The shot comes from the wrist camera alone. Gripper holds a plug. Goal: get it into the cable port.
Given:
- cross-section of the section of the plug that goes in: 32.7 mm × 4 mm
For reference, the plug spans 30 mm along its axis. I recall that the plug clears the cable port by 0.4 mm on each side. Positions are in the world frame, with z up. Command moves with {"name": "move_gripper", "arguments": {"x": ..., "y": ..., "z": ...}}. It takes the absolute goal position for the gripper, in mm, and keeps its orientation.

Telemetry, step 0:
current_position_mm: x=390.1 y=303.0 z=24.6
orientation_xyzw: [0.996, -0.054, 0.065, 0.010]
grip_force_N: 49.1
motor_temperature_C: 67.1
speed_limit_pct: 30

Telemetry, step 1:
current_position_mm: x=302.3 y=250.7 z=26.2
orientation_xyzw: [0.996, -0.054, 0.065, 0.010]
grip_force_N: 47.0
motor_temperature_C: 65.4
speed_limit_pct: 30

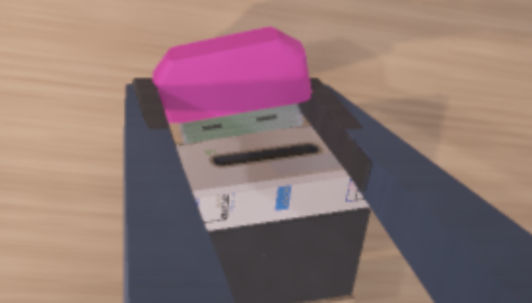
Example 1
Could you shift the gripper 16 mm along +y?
{"name": "move_gripper", "arguments": {"x": 302.3, "y": 266.7, "z": 26.2}}
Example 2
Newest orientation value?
[0.996, -0.054, 0.065, 0.010]
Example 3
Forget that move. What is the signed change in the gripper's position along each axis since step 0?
x=-87.8 y=-52.3 z=1.6
